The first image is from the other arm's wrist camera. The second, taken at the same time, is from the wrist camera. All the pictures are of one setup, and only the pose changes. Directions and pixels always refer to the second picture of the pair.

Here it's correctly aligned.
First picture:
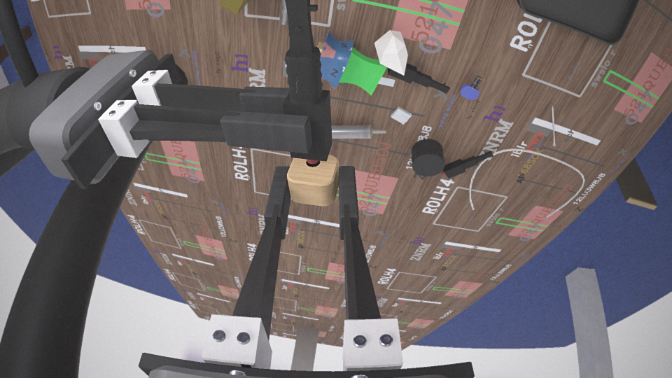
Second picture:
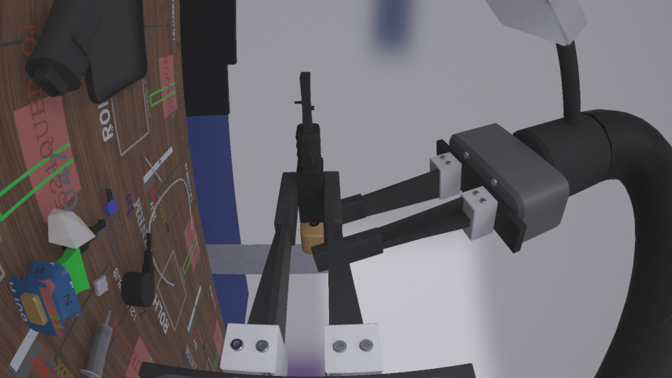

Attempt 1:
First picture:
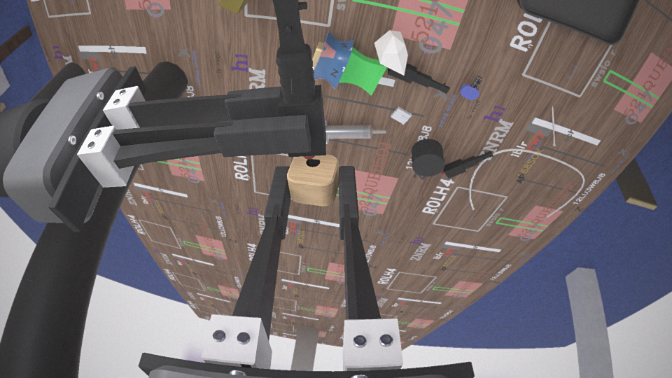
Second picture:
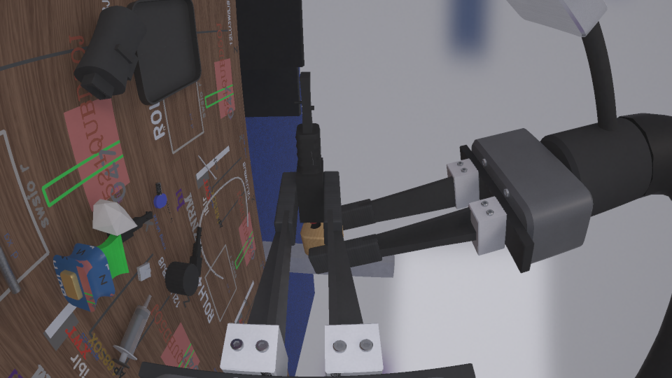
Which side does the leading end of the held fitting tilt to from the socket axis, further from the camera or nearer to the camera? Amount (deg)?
further, 2.1°
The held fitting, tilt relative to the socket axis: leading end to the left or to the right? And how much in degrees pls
left, 5.3°
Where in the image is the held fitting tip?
(313, 220)
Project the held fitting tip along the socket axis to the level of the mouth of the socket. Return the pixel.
(314, 226)
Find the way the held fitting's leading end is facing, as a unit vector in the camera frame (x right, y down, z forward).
[0.01, 0.81, 0.59]

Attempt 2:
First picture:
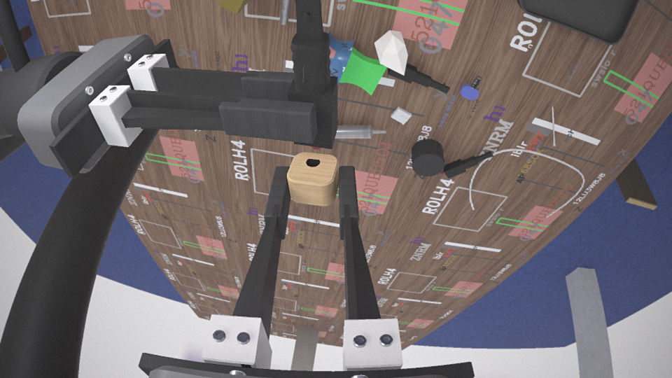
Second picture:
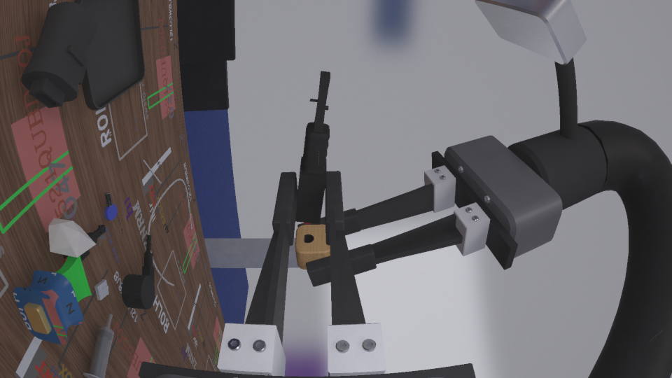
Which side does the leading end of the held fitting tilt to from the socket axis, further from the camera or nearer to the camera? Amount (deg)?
nearer, 2.6°
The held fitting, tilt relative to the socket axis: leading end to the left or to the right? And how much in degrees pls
left, 8.7°
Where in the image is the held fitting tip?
(306, 221)
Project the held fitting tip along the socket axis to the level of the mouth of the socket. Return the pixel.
(308, 235)
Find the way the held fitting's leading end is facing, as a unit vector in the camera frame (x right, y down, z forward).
[-0.14, 0.82, 0.55]

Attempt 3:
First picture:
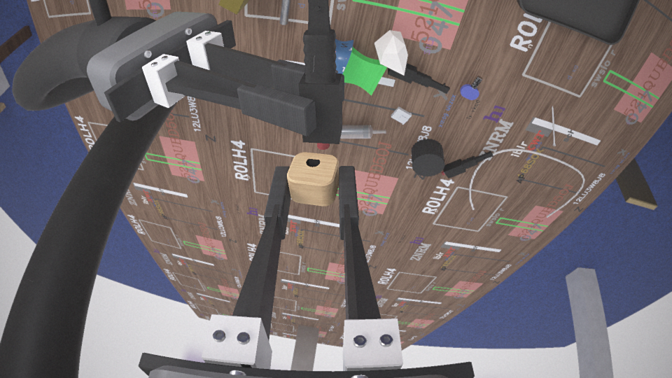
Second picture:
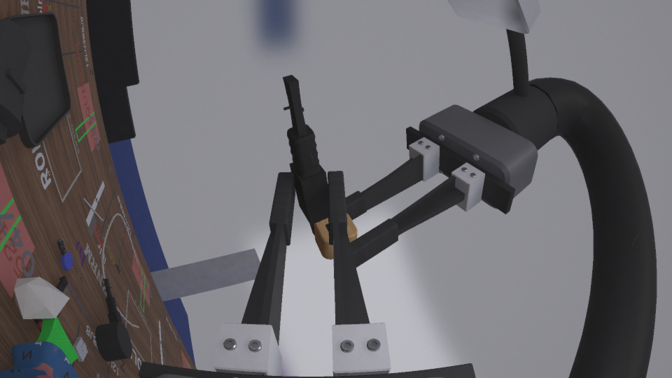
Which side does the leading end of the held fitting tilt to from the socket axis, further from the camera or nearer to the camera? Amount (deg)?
further, 2.0°
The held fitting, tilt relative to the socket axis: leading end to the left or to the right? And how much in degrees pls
right, 6.0°
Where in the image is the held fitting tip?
(317, 218)
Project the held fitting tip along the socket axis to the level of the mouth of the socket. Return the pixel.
(317, 225)
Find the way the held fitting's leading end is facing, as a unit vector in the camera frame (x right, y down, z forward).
[0.11, 0.77, 0.63]
